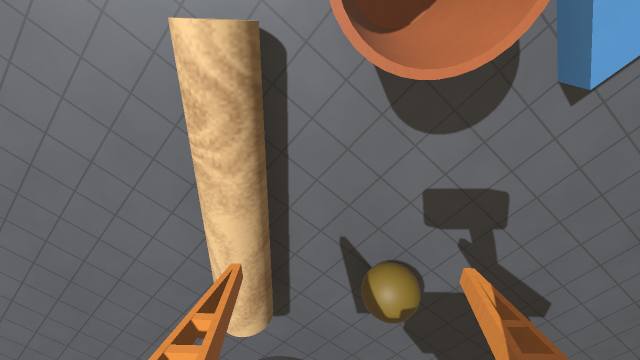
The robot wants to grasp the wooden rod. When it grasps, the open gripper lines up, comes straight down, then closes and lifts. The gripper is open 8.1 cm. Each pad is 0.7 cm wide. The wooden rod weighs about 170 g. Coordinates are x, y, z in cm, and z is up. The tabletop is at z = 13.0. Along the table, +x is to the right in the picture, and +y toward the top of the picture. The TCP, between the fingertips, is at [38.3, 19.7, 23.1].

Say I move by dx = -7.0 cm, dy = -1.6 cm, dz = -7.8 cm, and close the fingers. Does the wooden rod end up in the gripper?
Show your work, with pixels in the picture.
Open fingertips: [165, 196] and [293, 198]
Their height above the table: 2.2 cm
Way in: clear.
The fingers overlap it by 1.9 cm from their tips.
Width at the pads: 4.0 cm
Once gripped, the pads press on it about 5° from head-on.
Weight: about 170 g
Center of mass: [235, 202], 0.5 cm horizontally from the middle of where it's gripped
The pads can hold that.
Answer: Yes

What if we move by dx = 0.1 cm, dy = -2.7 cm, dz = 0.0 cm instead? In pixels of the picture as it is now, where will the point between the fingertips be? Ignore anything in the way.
[351, 321]

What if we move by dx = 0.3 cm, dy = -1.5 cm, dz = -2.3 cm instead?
[352, 260]

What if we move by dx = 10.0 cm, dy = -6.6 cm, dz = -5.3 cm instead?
[502, 292]

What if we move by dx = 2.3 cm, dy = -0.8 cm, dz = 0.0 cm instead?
[409, 290]
